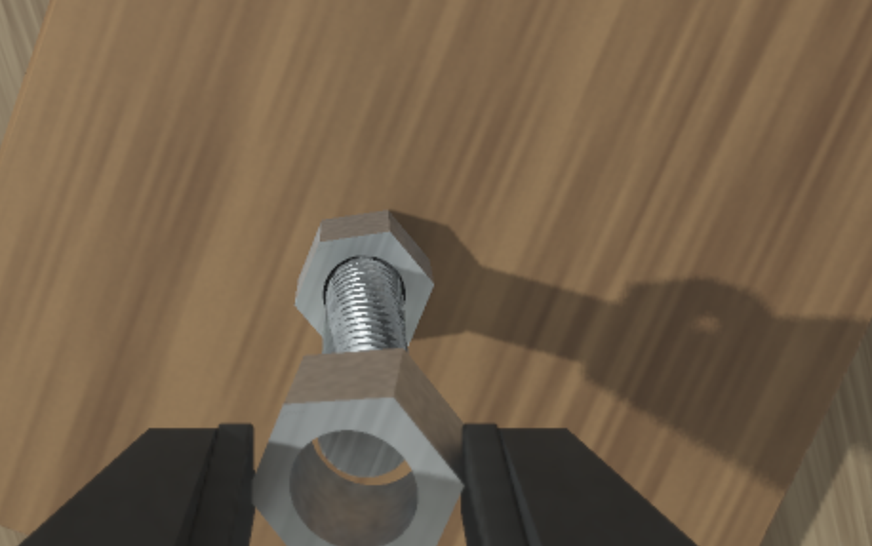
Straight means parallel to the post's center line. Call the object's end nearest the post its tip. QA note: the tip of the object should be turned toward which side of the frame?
Left
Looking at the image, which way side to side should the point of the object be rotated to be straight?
Left
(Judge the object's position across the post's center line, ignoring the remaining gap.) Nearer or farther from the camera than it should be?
nearer
